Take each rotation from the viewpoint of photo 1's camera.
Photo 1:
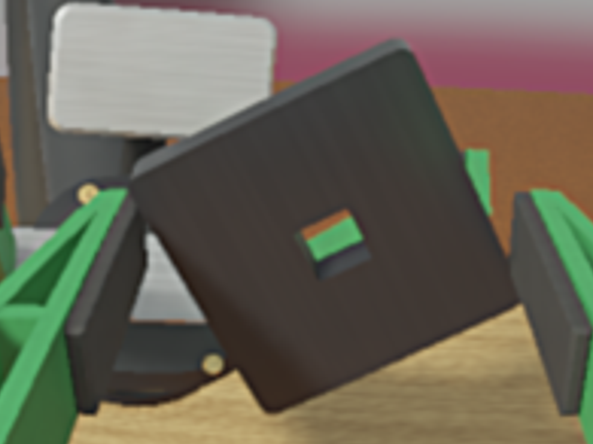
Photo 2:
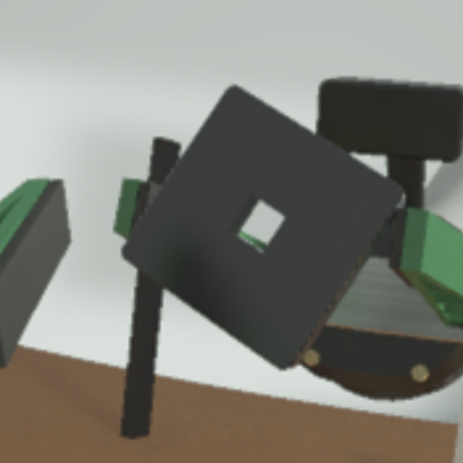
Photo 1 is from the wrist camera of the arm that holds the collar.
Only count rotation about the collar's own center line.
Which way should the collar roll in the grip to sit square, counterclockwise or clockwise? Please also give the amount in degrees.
Clockwise, 26°

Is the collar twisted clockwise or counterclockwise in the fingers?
Counterclockwise

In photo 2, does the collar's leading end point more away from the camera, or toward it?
Toward

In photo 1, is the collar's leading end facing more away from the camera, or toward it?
Away
